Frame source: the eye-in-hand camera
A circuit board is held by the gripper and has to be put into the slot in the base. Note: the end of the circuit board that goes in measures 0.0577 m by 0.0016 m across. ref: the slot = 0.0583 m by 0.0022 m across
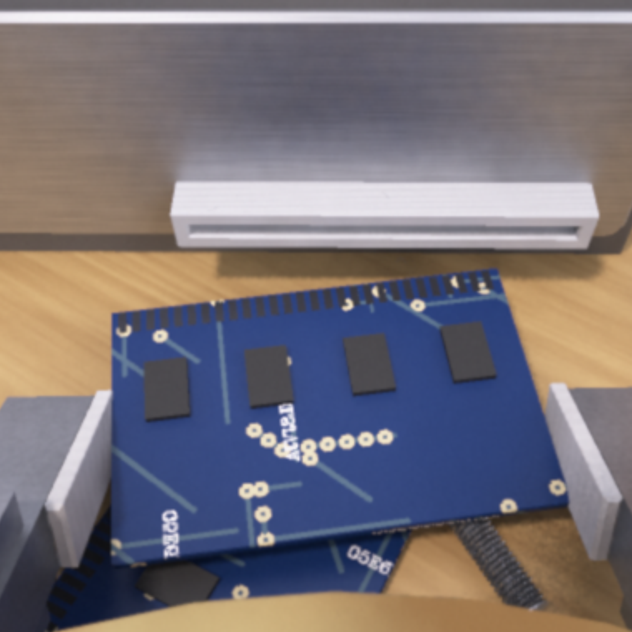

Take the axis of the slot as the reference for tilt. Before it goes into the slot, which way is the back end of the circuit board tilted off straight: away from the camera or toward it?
The back end is tilted 2.2° away from the camera.

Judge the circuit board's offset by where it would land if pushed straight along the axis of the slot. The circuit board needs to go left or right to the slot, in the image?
Right

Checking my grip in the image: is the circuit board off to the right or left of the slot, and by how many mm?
Left, 11.3 mm

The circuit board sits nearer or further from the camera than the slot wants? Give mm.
Further, 4.0 mm.

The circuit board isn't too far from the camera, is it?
Yes, it is.

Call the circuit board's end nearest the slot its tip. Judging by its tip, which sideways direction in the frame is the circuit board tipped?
Left

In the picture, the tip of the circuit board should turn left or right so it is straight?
right

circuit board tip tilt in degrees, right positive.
-8.9
